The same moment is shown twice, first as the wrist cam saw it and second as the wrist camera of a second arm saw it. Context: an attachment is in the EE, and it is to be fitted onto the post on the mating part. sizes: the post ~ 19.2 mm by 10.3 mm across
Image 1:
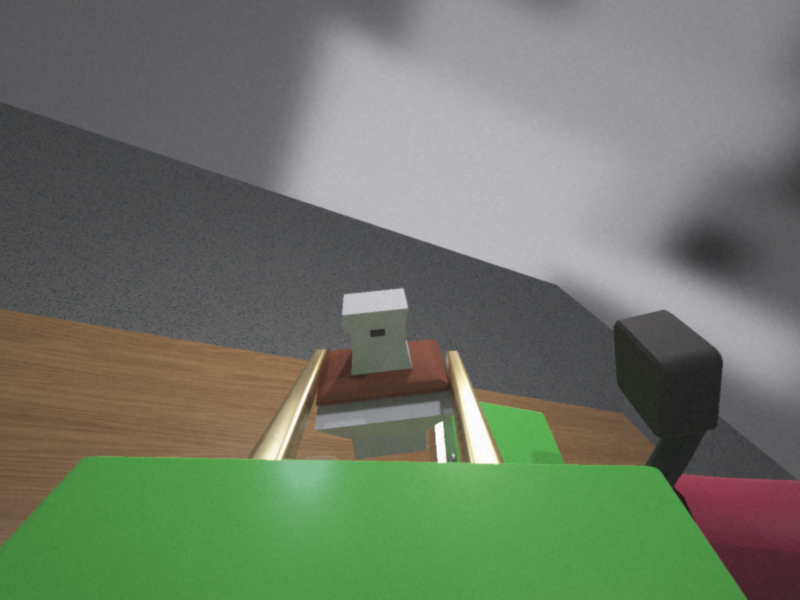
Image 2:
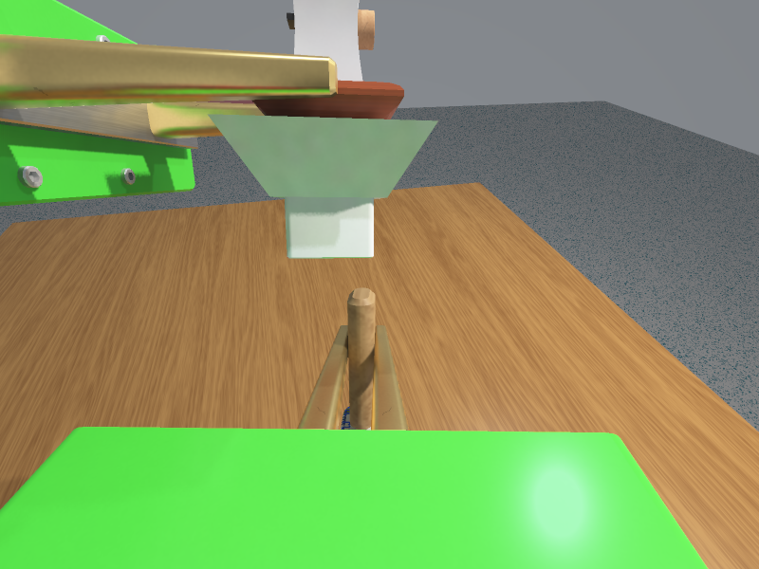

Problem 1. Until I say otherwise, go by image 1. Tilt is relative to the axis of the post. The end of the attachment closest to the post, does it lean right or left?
It leans right.

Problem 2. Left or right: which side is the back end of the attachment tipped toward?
Left

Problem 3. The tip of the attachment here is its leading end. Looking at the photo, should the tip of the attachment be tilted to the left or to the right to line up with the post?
To the left.

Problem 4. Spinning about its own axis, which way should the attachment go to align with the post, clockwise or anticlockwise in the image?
It should go clockwise.

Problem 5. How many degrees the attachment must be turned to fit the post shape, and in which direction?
7° clockwise

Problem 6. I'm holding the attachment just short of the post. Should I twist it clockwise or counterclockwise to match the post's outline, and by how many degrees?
Clockwise, 7 degrees.

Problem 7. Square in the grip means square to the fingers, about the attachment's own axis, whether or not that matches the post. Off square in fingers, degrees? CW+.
-7°

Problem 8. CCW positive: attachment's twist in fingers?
+7°

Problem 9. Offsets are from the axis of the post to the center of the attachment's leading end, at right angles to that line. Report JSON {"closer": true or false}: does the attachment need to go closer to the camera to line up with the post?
{"closer": false}

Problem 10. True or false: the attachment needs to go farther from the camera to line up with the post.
True

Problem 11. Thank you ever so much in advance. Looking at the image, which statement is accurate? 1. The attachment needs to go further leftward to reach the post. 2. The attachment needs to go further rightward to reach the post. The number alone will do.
1

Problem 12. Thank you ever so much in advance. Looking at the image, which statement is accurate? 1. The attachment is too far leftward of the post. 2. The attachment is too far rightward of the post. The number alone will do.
2
